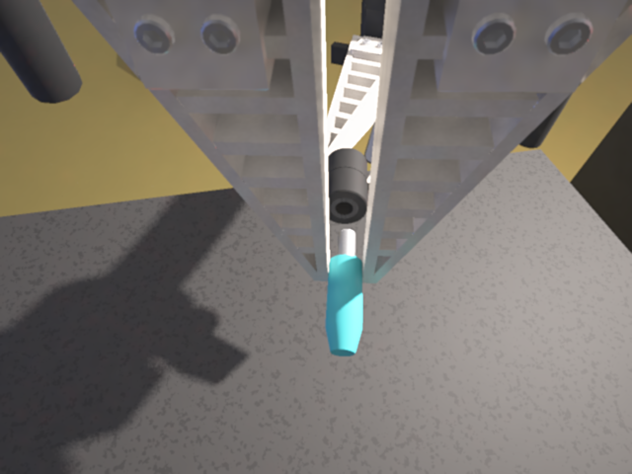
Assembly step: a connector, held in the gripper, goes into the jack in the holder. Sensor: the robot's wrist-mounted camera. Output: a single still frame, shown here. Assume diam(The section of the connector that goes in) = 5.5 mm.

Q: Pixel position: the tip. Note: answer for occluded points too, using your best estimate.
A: (346, 232)

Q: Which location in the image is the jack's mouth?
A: (344, 208)

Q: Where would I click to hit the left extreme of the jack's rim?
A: (335, 208)

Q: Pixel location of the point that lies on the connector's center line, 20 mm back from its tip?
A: (344, 290)

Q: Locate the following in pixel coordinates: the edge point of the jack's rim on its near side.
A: (344, 201)

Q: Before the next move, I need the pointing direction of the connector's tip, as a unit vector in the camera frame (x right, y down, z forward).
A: [0.07, -0.84, 0.53]

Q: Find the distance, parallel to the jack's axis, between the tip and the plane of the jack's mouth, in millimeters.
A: 11.6 mm

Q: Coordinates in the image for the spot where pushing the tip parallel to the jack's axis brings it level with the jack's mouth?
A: (347, 207)

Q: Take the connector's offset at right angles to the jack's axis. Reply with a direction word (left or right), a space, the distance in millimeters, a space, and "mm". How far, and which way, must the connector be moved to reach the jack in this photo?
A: left 1.2 mm

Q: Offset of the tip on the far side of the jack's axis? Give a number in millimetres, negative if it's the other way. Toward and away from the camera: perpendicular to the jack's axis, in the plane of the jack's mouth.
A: -0.6

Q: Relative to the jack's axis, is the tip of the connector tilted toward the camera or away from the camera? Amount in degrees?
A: 10° toward

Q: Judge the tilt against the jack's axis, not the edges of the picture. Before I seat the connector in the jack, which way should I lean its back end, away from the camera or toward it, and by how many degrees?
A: Toward the camera, by 10 degrees.
